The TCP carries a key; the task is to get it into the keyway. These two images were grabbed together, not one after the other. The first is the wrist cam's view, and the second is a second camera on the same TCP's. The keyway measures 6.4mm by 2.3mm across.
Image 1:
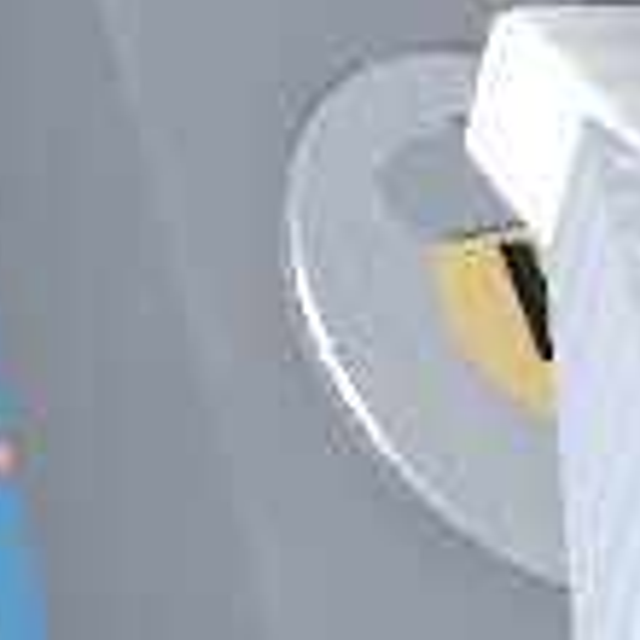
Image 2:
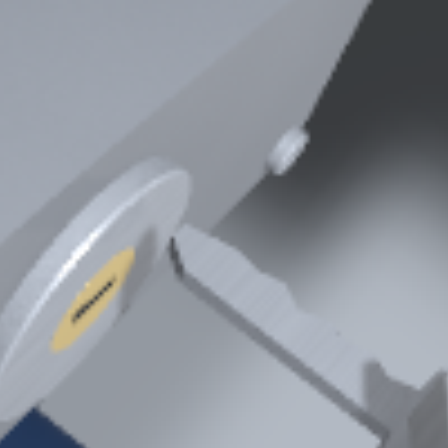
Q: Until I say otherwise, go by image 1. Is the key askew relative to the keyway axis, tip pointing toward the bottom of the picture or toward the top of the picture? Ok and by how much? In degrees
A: 0.0°
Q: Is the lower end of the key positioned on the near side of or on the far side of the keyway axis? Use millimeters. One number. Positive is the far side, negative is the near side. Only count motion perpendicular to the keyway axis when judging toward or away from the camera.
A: -7.1
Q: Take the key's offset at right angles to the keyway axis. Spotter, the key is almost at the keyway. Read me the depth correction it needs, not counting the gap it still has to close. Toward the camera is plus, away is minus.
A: -7.1 mm
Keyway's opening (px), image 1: (535, 300)
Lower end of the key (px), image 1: (396, 191)
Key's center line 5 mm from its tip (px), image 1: (437, 179)
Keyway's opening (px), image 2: (93, 300)
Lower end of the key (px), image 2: (176, 235)
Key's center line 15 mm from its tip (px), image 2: (307, 338)
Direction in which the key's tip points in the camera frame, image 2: [-0.79, -0.61, -0.02]
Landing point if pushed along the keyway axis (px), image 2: (149, 214)
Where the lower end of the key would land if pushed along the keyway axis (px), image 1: (371, 198)
